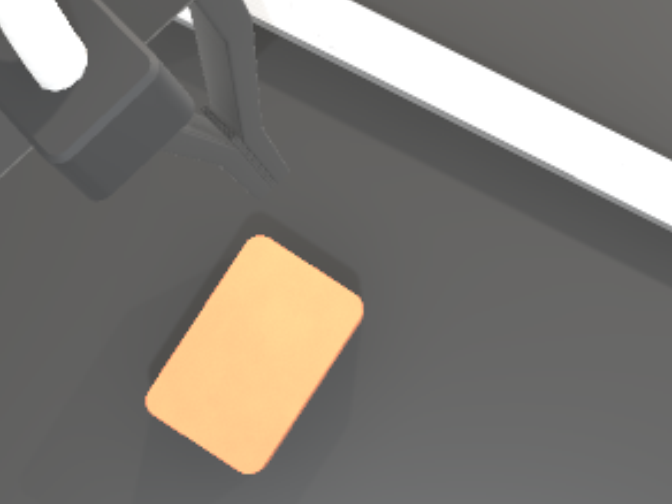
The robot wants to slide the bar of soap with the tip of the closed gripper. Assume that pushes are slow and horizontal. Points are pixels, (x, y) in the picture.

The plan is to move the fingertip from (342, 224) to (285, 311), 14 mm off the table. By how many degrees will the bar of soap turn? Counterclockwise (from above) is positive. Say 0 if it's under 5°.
0
